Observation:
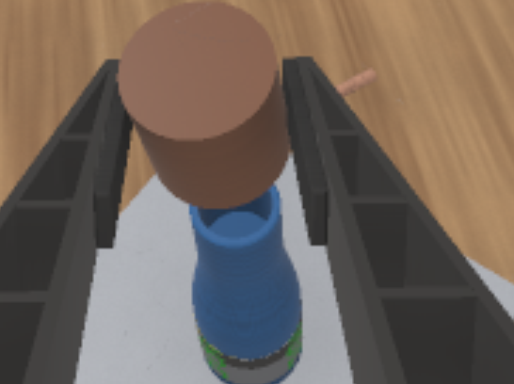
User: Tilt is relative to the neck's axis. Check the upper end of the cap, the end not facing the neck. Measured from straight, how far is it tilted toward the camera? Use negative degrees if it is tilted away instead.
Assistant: 5°
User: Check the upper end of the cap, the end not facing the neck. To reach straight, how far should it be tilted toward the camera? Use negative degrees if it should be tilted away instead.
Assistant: -5°
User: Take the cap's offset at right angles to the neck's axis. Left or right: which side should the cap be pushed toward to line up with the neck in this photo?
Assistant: right
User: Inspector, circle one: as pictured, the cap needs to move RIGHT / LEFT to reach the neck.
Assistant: Right
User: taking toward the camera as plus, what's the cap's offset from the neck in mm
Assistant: +8.6 mm
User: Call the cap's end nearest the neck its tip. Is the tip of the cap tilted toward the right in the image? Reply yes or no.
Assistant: yes
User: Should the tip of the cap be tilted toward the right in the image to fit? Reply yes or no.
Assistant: no
